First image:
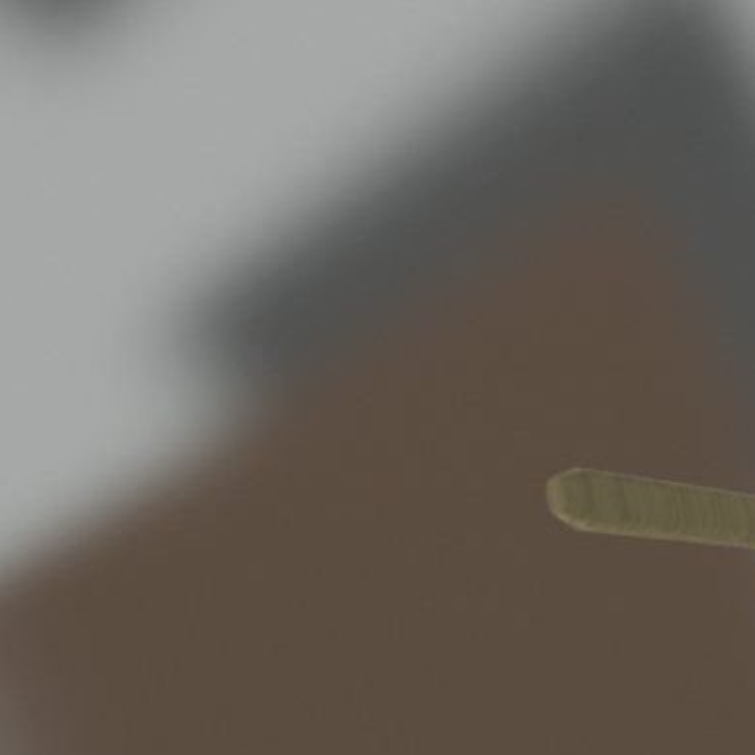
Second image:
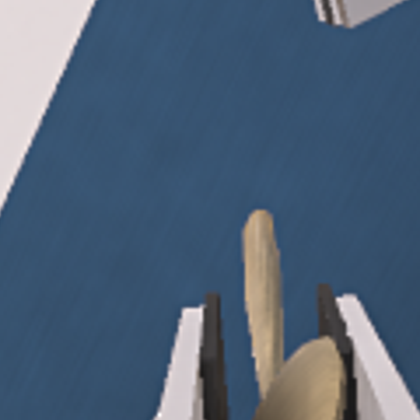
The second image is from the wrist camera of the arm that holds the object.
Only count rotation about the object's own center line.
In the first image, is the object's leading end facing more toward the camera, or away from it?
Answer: toward
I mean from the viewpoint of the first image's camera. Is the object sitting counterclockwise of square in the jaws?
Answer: yes
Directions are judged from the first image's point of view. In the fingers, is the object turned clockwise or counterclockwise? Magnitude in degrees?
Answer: counterclockwise, 31 degrees
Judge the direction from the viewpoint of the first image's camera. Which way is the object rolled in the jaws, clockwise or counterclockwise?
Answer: counterclockwise
